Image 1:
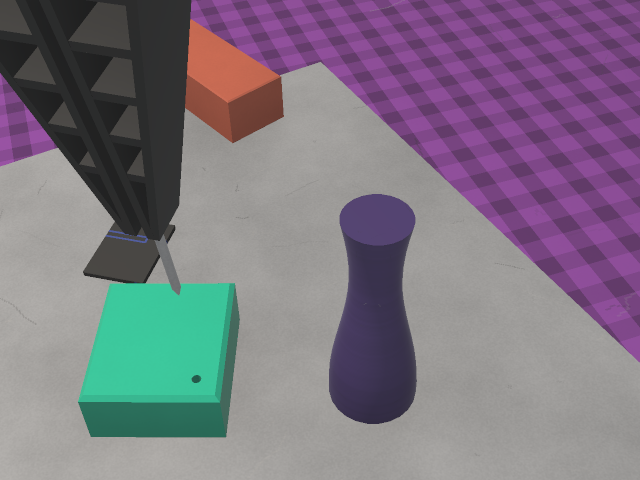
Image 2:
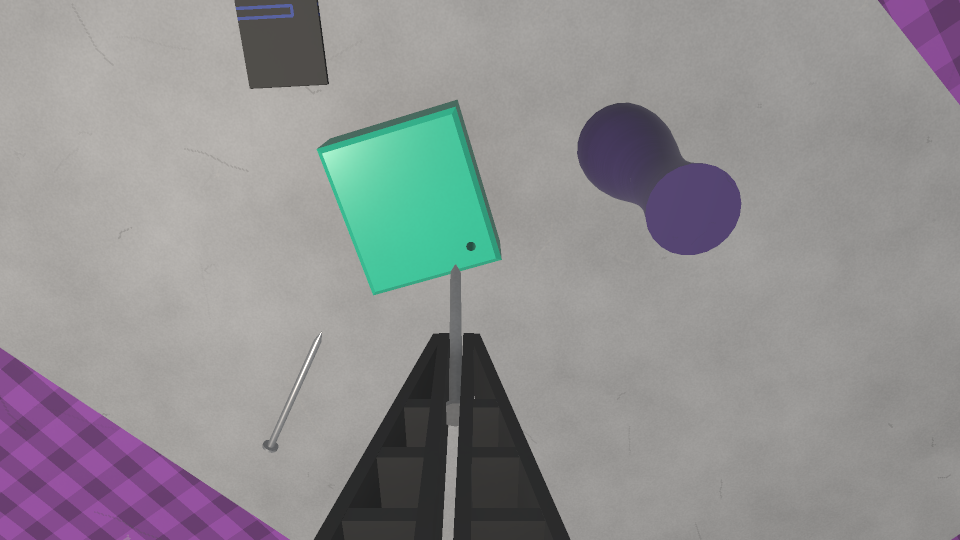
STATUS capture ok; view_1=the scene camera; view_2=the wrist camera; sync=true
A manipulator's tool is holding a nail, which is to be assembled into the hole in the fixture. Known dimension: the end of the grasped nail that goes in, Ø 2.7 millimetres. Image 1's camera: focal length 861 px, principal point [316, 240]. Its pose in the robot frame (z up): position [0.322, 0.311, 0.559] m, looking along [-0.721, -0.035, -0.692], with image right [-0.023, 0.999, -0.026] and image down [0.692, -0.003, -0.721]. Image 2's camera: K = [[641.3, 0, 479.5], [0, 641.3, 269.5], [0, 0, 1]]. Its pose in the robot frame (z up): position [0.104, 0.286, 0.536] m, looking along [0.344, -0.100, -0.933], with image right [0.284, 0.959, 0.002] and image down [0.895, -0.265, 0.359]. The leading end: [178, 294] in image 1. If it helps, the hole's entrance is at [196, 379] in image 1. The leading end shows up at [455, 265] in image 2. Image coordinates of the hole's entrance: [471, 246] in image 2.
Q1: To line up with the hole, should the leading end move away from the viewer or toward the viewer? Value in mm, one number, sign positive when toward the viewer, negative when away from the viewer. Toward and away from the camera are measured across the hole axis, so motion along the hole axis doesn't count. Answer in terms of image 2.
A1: -5.2
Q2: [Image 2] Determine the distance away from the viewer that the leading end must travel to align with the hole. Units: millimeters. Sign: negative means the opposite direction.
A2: 5.2
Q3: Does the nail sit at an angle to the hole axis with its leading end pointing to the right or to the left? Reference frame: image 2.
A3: left
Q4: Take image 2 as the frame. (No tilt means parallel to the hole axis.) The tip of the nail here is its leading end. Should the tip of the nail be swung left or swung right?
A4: It should be swung right.
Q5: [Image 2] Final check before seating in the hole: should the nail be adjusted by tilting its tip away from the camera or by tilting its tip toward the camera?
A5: It should be adjusted by tilting its tip 10° away from the camera.
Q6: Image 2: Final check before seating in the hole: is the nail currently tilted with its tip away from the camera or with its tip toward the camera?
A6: It is tilted with its tip 10° toward the camera.
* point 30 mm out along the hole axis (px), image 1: [183, 312]
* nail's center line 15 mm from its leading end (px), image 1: [168, 265]
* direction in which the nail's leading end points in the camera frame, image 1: [0.05, 0.58, 0.81]
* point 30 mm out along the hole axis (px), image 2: [469, 283]
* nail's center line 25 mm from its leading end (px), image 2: [455, 322]
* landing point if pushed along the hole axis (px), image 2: [458, 229]
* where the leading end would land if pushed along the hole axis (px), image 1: [192, 362]
